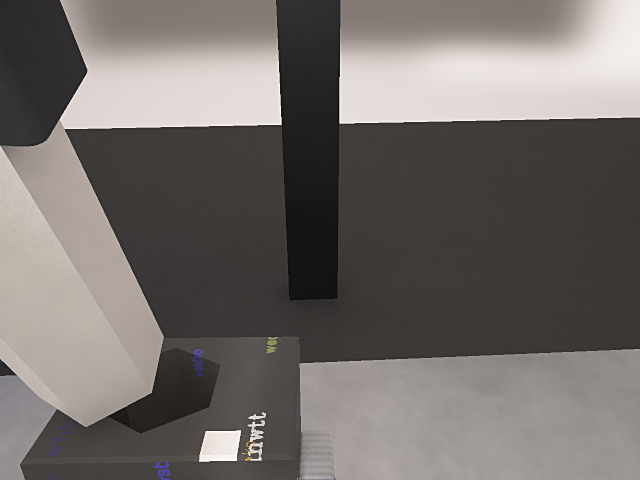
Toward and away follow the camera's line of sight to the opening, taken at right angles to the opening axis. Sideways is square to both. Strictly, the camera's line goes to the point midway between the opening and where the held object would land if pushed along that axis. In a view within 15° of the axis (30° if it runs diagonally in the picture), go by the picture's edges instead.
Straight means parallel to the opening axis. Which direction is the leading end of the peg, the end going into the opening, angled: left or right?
right
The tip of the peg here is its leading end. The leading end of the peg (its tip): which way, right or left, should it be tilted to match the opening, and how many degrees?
Left, 11°
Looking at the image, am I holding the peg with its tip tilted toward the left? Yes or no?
No
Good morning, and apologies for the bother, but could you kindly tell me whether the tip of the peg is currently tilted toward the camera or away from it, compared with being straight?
Away
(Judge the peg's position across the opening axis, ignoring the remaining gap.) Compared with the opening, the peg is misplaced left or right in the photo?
Left
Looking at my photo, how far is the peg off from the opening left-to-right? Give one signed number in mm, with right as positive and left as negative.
-10.4 mm
